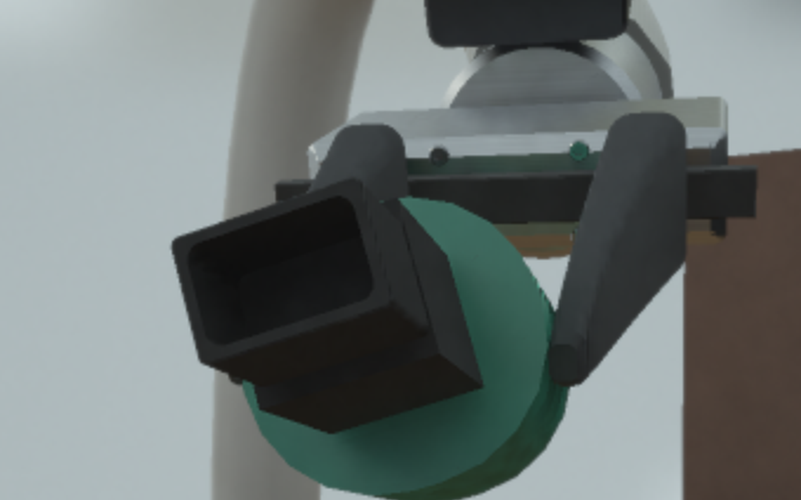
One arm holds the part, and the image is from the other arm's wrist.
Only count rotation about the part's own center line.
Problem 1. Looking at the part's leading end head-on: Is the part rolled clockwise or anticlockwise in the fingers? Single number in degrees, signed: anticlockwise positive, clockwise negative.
17
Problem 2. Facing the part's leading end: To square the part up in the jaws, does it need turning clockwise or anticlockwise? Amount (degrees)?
Clockwise, 17 degrees
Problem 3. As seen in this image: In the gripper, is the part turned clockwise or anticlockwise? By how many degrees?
Anticlockwise, 17 degrees
